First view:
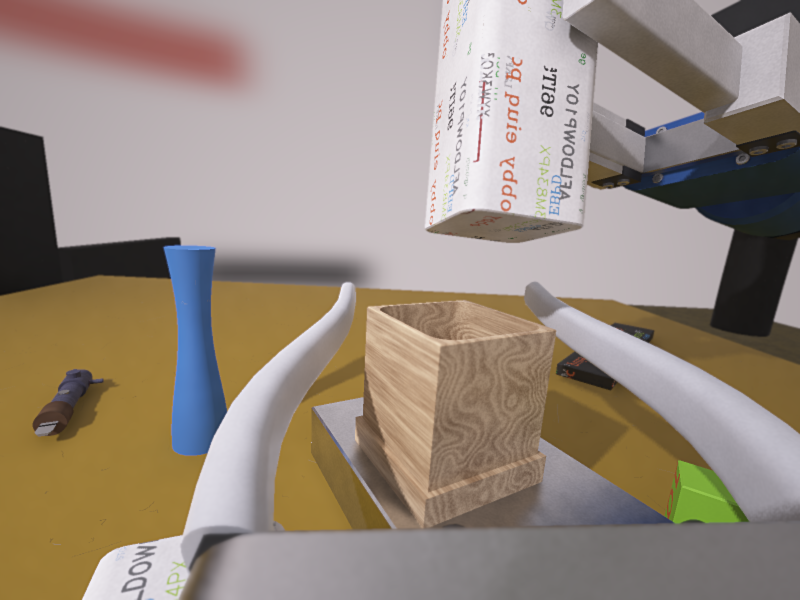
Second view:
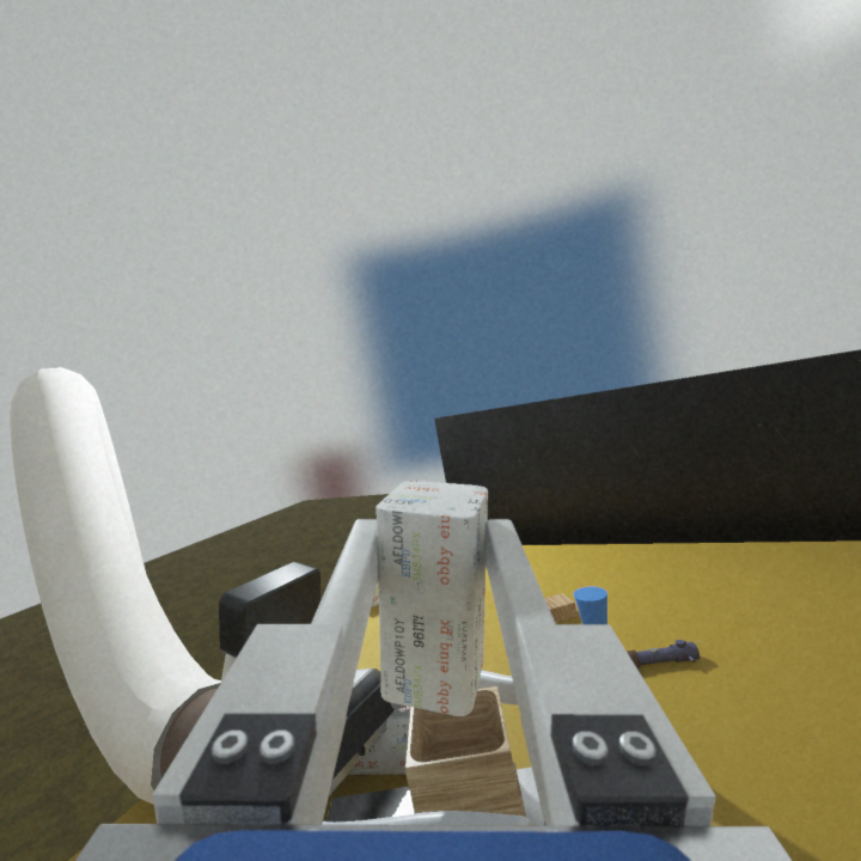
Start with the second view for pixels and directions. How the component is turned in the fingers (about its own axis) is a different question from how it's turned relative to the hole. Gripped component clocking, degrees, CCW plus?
-14.5°

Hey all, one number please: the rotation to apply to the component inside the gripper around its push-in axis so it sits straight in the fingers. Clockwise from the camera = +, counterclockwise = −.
-14.5°

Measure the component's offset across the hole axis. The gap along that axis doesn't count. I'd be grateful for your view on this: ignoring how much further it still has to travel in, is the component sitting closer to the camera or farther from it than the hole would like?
closer

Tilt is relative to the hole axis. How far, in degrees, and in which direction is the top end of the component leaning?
9.4° to the right

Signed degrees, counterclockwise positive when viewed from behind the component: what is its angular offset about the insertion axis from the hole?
-14.5

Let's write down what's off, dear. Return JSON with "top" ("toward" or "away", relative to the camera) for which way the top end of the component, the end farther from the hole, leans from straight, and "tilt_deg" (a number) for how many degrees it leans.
{"top": "toward", "tilt_deg": 8.4}

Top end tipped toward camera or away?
toward

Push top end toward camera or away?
away

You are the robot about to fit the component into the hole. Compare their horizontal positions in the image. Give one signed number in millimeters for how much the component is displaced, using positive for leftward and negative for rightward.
+5.5 mm
